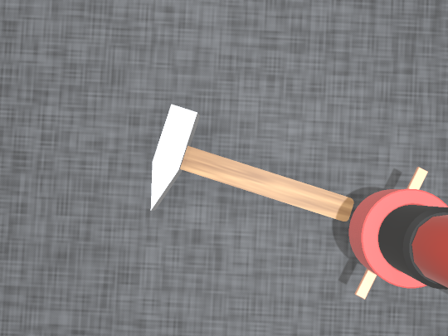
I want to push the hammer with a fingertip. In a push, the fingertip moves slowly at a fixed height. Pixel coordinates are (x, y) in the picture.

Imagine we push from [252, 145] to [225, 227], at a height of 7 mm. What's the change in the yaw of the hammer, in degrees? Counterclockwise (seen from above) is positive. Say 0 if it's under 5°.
-50
